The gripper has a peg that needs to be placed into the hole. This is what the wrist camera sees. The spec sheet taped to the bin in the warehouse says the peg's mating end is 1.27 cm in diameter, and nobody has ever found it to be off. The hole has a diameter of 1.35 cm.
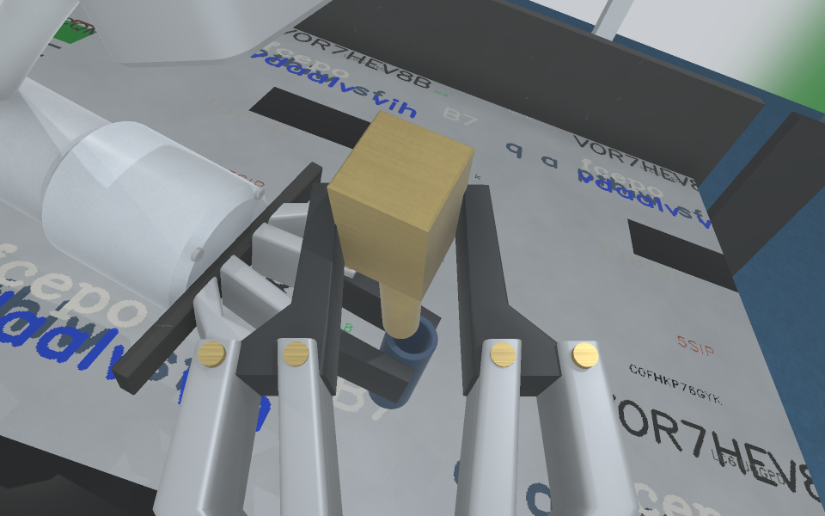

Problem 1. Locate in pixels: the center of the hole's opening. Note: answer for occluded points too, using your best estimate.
(412, 335)

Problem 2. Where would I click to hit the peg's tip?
(400, 321)

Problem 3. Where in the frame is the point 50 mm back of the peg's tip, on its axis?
(401, 256)

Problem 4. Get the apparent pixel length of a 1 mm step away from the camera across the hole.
2.5

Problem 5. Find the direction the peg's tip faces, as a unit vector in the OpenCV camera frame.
[-0.02, 0.44, 0.90]

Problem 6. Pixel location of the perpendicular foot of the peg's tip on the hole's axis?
(414, 330)

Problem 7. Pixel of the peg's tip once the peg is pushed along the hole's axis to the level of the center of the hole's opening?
(398, 326)

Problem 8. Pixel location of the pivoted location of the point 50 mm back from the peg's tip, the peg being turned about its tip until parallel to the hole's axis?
(436, 226)

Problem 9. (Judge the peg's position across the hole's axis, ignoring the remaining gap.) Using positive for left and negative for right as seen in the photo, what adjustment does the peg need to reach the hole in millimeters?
-5.5 mm

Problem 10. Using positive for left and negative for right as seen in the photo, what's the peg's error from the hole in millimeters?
+5.5 mm

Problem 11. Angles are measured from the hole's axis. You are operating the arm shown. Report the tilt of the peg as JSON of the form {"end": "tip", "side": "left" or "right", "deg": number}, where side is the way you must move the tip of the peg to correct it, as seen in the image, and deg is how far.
{"end": "tip", "side": "left", "deg": 6}

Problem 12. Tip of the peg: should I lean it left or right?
Left.

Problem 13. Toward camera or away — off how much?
1.3 mm away from the camera.

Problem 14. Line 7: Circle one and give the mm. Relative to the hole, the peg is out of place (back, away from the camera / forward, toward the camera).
Back, away from the camera, 1.3 mm

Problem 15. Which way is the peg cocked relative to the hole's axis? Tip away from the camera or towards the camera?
Away
